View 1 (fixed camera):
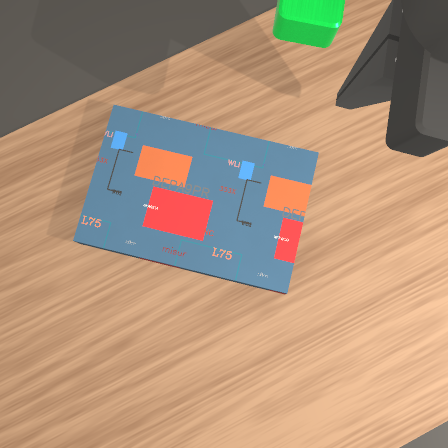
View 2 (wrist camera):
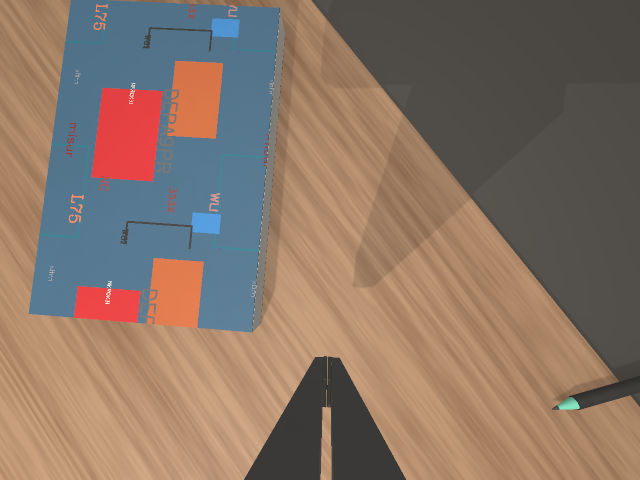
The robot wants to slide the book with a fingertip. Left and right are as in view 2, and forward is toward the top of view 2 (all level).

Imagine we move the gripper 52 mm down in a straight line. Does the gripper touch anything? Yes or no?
Yes
